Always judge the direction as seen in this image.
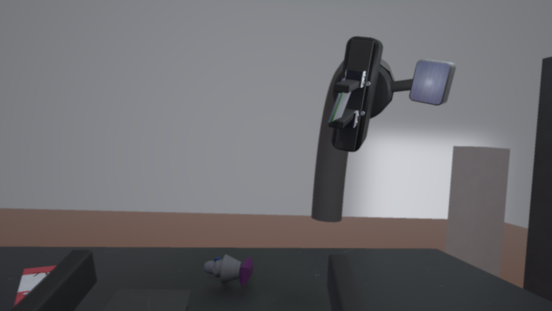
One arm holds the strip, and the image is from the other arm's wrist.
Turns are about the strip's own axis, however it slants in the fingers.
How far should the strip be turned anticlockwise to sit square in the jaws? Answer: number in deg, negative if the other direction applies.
12
